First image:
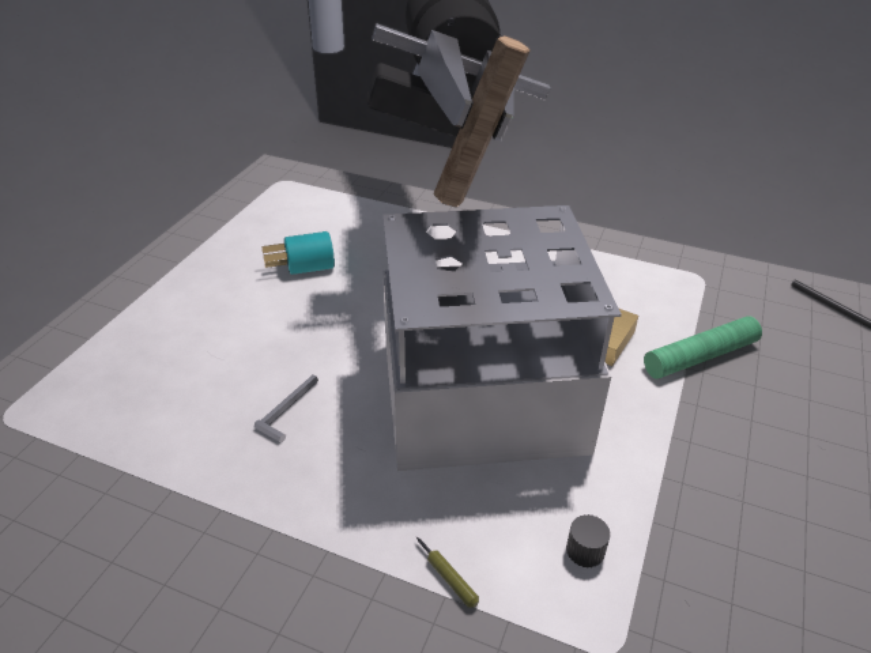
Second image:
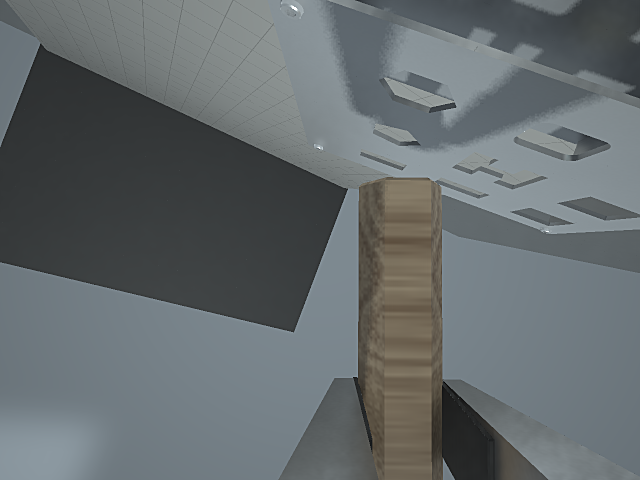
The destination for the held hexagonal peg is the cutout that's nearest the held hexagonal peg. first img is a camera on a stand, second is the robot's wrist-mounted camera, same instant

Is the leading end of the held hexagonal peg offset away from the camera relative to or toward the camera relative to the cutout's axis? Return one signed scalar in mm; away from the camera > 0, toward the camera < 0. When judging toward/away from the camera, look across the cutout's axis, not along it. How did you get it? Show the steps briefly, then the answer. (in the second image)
The second image: tip at (400, 183), cutout at (417, 93)
The first image: tip at (447, 199), cutout at (441, 231)
Let g be the gap along the axis, d the offset away from the second image's camera, and s the offset to the right in the second image
s ≈ 3.6 mm
In the second image it looks 19.5 mm out along the axis: 0.91 g + 0.41 d - 0.01 s = 19.5
In the first image it looks 19.1 mm out along the axis: 0.84 g - 0.53 d + 0.11 s = 19.1
Solving: g = 21.8 mm, d = -0.7 mm
Answer: -0.7
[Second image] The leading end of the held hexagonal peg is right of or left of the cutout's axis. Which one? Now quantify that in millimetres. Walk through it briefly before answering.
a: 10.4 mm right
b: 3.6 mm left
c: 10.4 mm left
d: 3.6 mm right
Tip at (400, 183), cutout at (417, 93)
Gap along the axis ≈ 21.8 mm
Pushed straight in, it lands at (432, 96)
Its miss has a component of 15.4 px right
Scale that way ≈ 4.27 px/mm
Offset = 15.4 / 4.27 = 3.6 mm
Answer: d
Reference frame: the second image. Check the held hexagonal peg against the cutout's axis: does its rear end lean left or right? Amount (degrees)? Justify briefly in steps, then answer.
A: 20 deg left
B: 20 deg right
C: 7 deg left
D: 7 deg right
Tip at (400, 183)
50 mm back along its center line: (400, 400)
If it were straight, that would be at (324, 384)
The difference has a component of 76.9 px right
At about 4.44 px/mm, that's 76.9 / 4.44 = 17.3 mm
Its rear end leans asin(17.3 / 50) = 20° that way, so its tip points left
Answer: B
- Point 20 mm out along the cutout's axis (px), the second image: (388, 172)
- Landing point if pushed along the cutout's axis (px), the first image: (446, 229)
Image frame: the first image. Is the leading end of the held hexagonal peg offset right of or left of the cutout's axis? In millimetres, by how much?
3.4 mm right
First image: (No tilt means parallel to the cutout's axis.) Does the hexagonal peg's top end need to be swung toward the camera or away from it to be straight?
The top end needs to be swung toward the camera.
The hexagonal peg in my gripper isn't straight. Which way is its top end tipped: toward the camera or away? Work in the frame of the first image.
Away from the camera.
